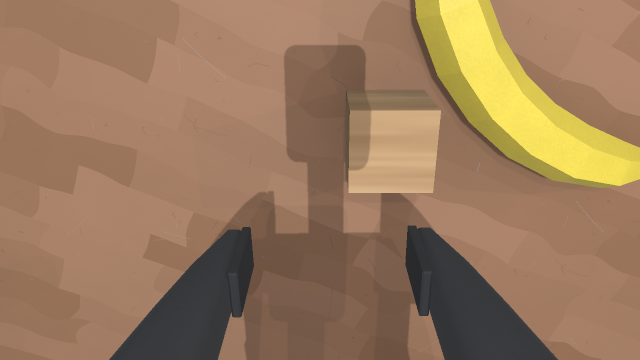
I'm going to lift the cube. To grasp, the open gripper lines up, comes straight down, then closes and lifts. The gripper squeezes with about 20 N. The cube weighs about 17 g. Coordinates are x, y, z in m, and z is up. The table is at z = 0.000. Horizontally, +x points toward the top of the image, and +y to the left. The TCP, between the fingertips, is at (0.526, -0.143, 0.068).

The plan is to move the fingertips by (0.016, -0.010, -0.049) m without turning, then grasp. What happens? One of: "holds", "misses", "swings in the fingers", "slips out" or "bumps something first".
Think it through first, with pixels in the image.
Open fingertips: (296, 141) and (416, 140)
Their height above the table: 0.019 m
Way in: a finger hits the cube at (427, 167).
Answer: bumps something first

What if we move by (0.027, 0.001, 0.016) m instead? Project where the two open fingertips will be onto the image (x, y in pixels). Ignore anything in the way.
(231, 185) and (419, 182)

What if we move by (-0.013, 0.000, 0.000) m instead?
(254, 282) and (403, 281)

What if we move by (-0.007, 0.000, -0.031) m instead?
(265, 218) and (391, 217)

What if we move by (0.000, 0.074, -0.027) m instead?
(51, 203) and (180, 202)
